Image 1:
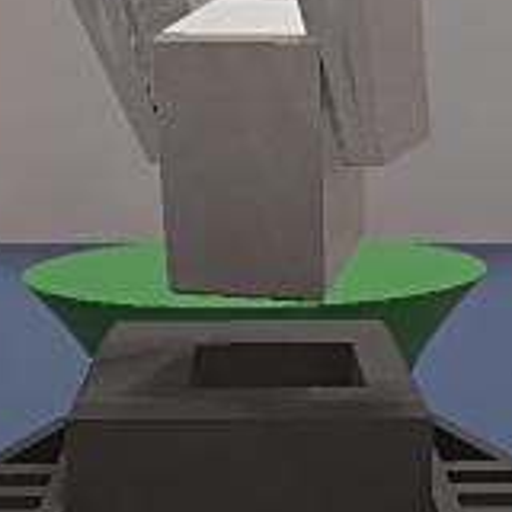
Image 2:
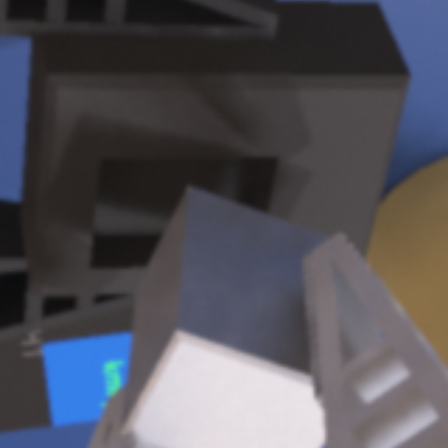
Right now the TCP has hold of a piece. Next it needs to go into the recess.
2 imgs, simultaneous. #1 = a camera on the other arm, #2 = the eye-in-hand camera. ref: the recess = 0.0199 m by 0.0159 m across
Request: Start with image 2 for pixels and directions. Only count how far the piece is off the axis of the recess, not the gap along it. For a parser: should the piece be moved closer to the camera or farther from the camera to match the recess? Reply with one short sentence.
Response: It should be moved closer to the camera.
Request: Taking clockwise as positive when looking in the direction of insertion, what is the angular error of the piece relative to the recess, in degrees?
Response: 15.8°
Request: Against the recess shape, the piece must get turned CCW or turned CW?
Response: CCW
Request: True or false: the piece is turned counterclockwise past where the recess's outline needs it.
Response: False
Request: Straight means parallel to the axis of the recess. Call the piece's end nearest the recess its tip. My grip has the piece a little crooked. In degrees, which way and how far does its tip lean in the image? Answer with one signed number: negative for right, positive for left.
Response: -10.9°
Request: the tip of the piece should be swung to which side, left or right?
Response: left
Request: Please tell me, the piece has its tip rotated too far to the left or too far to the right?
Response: Too far to the right.
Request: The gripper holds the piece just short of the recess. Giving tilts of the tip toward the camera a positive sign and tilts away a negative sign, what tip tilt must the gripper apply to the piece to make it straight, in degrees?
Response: +5.9°
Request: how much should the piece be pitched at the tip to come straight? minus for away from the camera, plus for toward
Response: +5.9°
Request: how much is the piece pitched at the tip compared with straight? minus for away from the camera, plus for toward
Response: -5.9°
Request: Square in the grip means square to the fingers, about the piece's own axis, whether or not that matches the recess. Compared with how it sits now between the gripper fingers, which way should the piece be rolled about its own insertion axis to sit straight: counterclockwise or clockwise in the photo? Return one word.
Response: clockwise
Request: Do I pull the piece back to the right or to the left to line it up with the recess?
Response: left
